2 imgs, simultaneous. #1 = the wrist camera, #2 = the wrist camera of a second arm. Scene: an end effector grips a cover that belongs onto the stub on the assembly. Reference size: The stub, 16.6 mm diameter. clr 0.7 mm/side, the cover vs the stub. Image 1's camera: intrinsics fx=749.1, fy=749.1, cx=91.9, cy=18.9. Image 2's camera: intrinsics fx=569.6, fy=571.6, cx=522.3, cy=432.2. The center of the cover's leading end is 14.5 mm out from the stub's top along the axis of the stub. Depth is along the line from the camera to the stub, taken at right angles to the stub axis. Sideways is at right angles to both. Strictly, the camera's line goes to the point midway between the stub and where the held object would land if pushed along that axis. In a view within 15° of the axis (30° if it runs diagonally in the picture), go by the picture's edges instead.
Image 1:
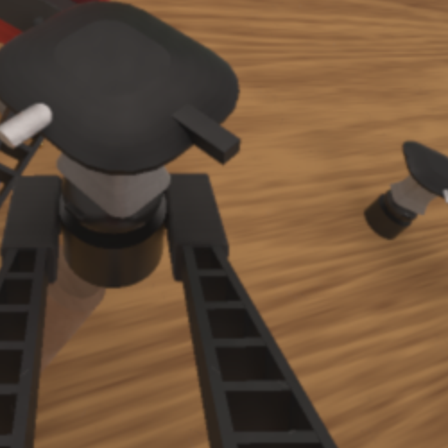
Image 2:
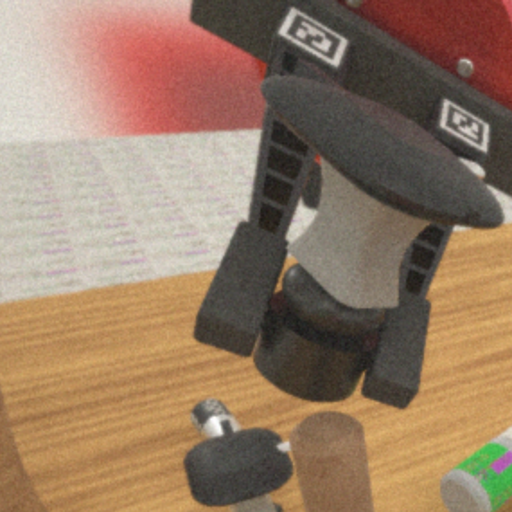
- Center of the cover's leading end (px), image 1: [112, 244]
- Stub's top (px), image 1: [76, 272]
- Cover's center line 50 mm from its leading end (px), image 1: [111, 68]
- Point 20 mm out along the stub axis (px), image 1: [115, 222]
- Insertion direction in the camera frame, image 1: [-0.42, 0.71, 0.56]
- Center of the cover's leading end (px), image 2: [306, 370]
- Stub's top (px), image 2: [325, 427]
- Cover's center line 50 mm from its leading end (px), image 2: [396, 144]
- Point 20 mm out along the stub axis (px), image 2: [311, 350]
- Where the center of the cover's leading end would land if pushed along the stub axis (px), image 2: [317, 424]
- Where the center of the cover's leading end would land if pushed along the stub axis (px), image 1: [84, 279]
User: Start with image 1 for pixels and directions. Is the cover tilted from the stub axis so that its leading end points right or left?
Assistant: Right
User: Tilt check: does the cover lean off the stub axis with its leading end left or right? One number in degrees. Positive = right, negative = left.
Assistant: 22
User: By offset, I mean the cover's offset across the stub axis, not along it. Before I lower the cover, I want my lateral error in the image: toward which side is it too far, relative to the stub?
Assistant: The right.
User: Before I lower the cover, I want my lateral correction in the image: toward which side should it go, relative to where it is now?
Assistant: The left.
